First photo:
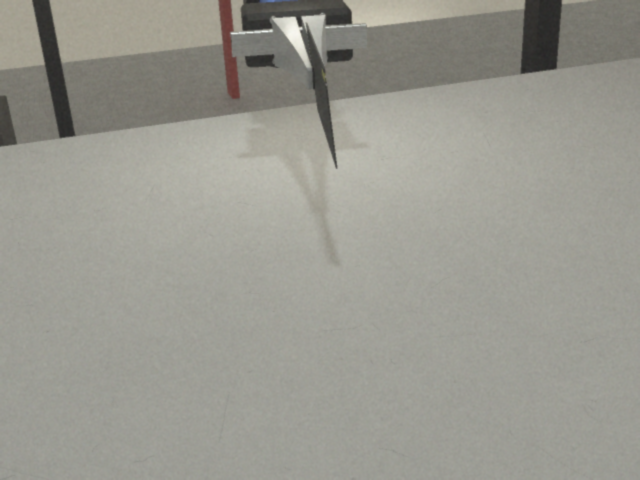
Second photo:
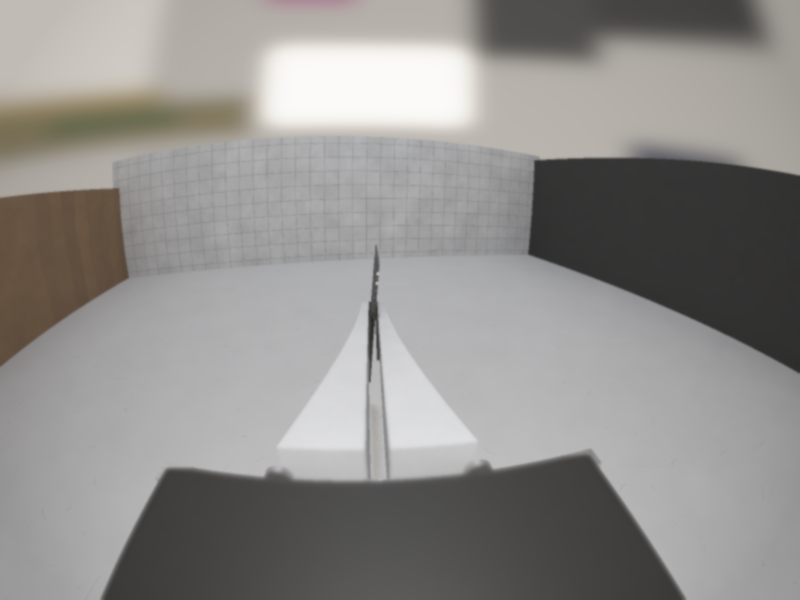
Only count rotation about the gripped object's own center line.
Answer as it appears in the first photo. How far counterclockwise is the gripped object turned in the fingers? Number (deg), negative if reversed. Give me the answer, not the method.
5

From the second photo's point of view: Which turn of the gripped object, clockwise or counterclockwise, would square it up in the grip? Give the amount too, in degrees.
counterclockwise, 5 degrees

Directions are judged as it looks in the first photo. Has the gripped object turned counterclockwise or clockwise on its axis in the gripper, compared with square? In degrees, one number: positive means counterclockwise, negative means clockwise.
5
